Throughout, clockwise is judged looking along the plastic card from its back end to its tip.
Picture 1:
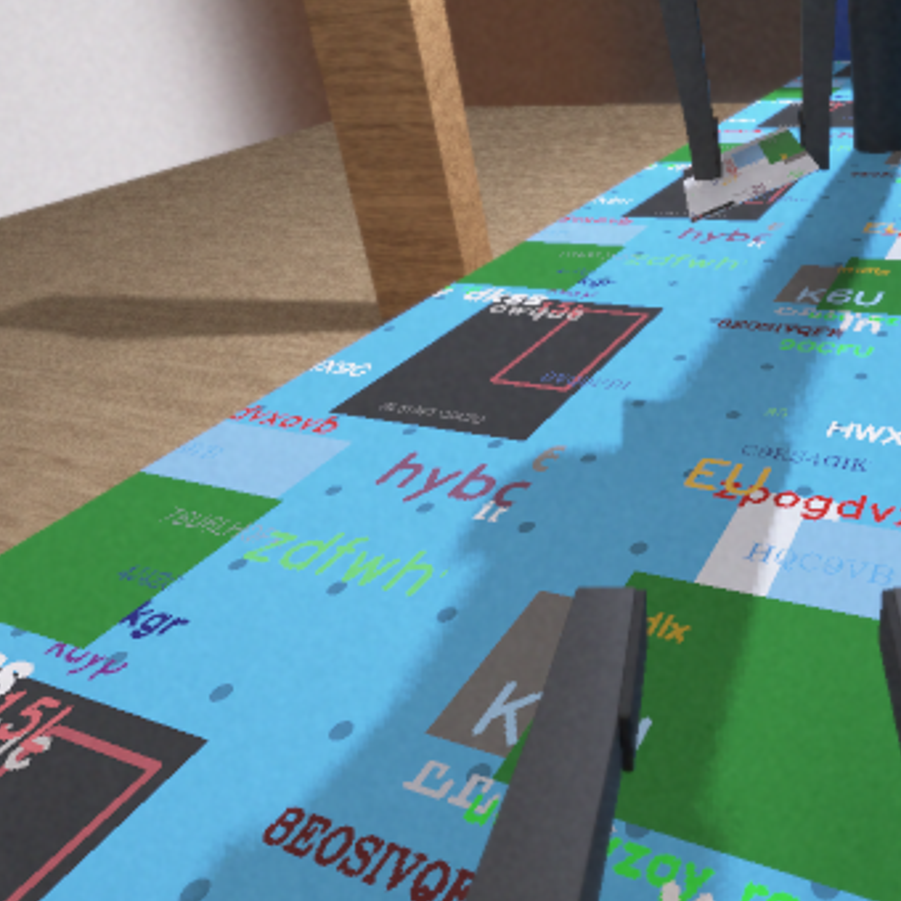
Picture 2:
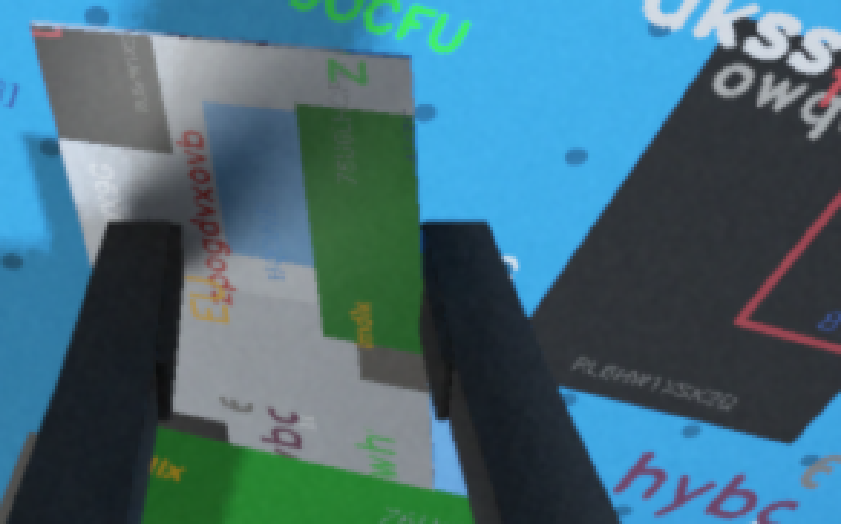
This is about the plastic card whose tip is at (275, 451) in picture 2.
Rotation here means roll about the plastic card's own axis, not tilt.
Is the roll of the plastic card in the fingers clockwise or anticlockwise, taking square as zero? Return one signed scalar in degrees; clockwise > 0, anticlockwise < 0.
17
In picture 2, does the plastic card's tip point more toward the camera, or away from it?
Away
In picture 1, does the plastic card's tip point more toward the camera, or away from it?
Toward
